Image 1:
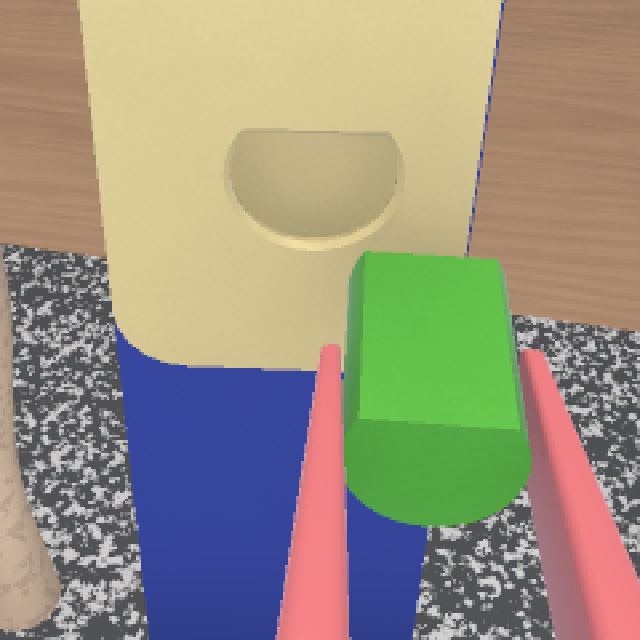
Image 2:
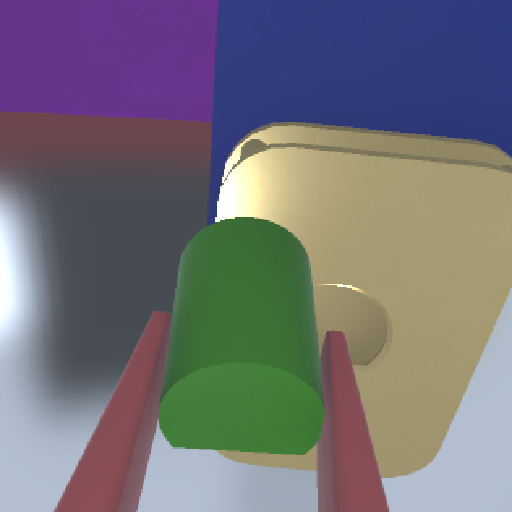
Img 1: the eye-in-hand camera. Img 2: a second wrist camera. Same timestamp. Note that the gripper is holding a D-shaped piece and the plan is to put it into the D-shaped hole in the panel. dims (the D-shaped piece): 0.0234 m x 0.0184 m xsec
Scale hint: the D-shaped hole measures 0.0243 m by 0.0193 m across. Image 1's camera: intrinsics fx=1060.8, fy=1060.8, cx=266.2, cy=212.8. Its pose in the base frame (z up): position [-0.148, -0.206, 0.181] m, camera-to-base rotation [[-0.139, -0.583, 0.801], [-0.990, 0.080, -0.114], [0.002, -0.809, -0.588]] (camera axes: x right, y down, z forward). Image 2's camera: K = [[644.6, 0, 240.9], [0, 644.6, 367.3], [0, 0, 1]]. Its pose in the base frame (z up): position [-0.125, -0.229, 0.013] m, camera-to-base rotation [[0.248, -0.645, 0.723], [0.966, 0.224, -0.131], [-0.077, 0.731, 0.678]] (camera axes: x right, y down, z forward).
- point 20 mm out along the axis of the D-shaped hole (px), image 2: (329, 409)
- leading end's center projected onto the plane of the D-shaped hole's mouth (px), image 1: (424, 270)
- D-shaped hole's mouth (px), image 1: (313, 178)
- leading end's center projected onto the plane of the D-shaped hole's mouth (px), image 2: (246, 259)

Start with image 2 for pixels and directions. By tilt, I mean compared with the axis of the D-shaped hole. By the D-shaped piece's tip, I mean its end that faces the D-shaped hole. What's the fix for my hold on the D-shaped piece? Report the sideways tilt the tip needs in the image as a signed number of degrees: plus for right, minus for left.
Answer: 3°

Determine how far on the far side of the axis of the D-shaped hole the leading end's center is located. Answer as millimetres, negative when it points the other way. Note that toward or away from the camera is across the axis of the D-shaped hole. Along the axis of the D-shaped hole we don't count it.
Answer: -18

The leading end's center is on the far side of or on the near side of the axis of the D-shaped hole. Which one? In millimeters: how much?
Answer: near side, 18 mm

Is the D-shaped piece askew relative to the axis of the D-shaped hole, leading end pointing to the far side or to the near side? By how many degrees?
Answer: near side, 2 degrees
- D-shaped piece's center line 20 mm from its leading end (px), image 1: (430, 382)
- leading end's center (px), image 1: (426, 291)
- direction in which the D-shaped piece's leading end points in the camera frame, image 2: [0.02, -0.71, 0.71]

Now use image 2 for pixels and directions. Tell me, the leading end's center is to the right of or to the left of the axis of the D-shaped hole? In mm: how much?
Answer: left, 16 mm

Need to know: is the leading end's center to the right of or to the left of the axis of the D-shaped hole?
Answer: left
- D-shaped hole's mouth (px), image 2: (326, 337)
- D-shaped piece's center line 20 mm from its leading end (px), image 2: (243, 351)
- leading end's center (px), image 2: (244, 274)
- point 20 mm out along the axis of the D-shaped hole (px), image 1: (312, 265)
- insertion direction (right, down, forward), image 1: [0.05, -0.59, 0.81]

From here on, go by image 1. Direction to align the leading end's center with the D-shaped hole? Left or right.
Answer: left
